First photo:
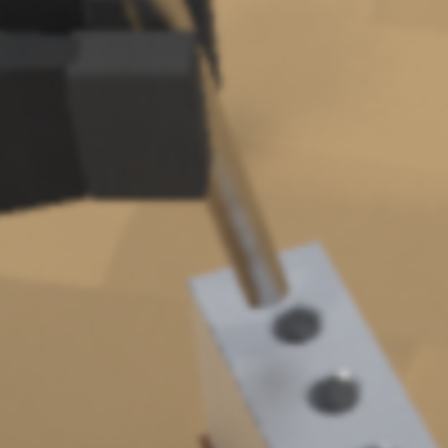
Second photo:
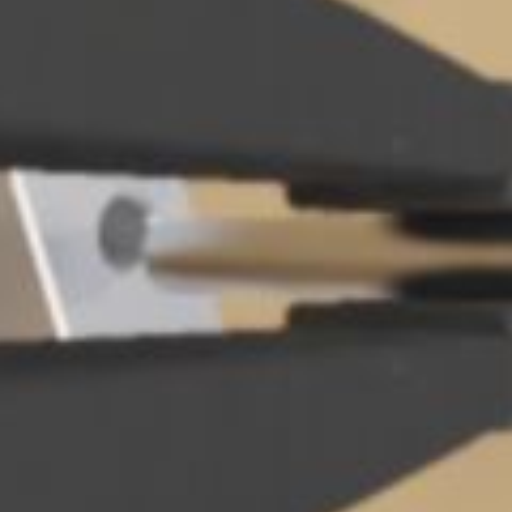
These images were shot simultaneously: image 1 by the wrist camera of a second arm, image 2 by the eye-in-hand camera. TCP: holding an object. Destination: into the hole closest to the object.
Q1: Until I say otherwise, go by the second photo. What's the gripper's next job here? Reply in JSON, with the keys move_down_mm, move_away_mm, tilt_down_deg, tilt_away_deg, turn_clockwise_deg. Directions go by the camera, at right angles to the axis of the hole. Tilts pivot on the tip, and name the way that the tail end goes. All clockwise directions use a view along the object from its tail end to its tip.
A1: {"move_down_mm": -2.1, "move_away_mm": 3.5, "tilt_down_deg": 0, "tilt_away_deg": 12, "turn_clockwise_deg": 0}
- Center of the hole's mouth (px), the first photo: (296, 323)
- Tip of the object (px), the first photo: (266, 292)
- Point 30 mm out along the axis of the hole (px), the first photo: (283, 163)
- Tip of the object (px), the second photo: (172, 256)
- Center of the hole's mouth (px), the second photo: (128, 233)
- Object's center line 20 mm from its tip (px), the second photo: (319, 256)
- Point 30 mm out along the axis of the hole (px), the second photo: (390, 231)
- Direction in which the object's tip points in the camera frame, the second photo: [-0.71, 0.00, 0.71]
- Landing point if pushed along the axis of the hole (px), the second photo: (102, 256)
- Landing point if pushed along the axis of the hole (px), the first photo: (270, 334)
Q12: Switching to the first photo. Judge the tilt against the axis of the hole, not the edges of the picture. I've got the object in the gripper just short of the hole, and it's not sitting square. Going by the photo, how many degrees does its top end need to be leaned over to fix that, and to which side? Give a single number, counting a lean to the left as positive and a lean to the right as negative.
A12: -12°
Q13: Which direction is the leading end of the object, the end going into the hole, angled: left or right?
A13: right
